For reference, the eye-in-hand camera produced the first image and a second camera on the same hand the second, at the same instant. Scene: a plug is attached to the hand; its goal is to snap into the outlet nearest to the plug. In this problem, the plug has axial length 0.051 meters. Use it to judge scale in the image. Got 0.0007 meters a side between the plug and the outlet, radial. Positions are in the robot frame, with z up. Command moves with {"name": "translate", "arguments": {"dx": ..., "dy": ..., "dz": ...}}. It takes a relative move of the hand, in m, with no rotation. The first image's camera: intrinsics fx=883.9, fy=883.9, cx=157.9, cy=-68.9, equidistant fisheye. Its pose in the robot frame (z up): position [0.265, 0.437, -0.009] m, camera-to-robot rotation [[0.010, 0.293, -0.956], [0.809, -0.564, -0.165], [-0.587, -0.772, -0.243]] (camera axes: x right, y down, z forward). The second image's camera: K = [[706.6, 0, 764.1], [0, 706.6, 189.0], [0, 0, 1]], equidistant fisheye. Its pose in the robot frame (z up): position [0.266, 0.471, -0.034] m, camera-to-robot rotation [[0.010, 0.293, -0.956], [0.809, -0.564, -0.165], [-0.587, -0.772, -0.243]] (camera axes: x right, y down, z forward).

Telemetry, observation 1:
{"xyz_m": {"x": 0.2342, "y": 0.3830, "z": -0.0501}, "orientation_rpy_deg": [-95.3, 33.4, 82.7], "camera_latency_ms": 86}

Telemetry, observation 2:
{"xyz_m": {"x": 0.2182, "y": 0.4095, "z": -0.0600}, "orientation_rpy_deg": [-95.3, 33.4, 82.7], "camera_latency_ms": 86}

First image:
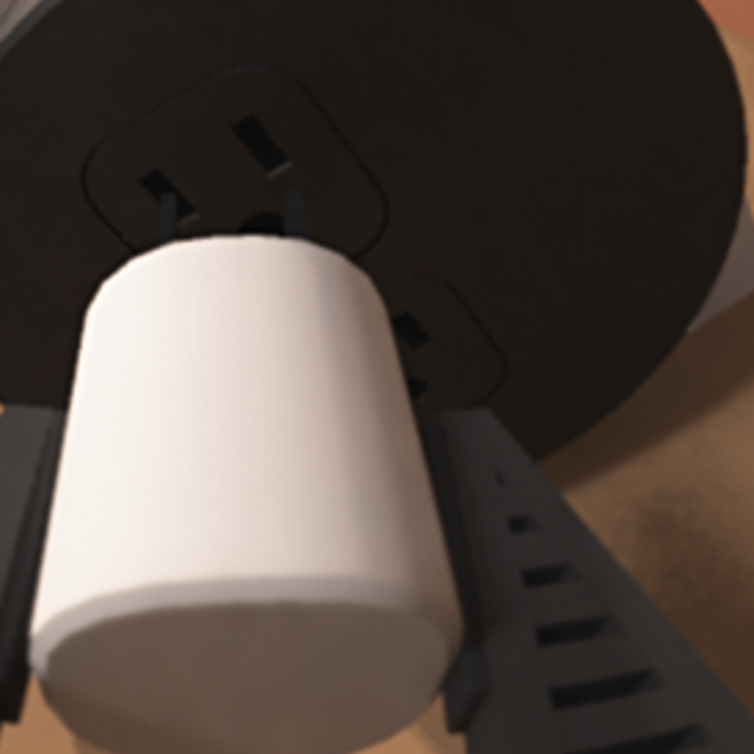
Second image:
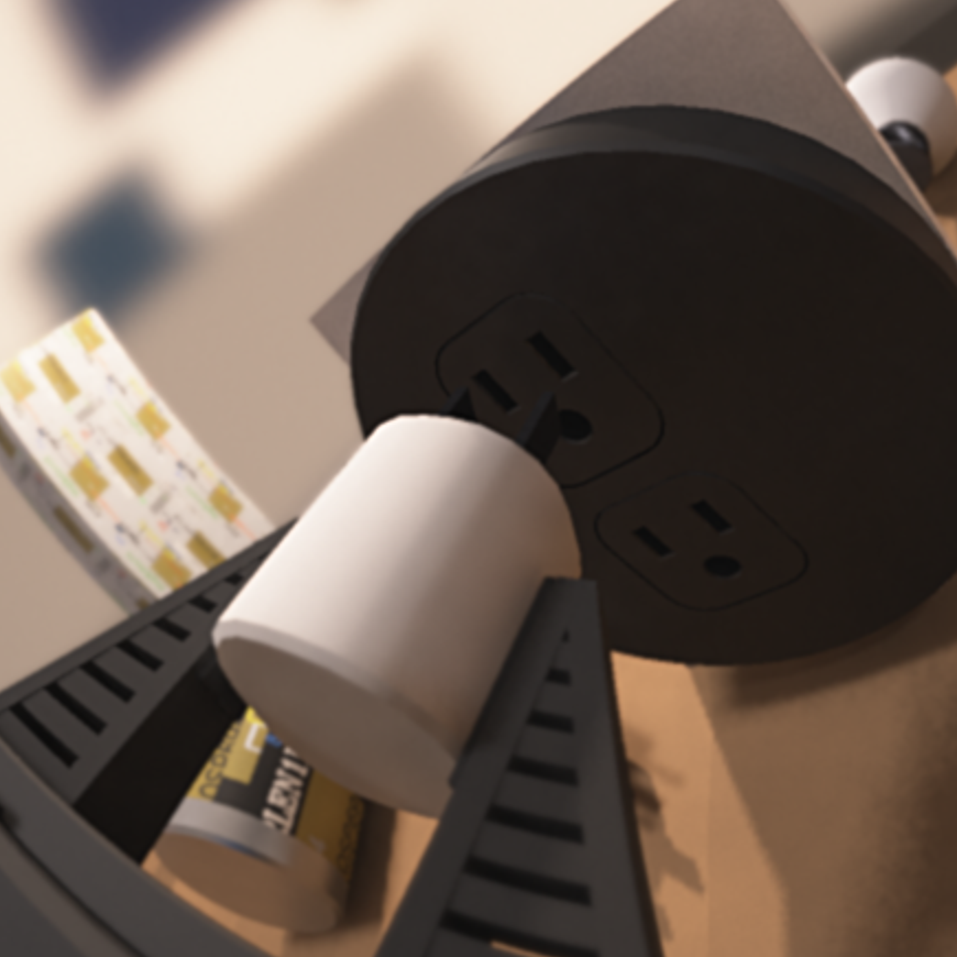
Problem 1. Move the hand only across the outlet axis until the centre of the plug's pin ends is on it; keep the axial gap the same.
{"name": "translate", "arguments": {"dx": 0.0000, "dy": 0.0006, "dz": -0.0007}}
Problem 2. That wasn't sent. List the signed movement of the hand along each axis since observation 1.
{"x": -0.0160, "y": 0.0265, "z": -0.0099}
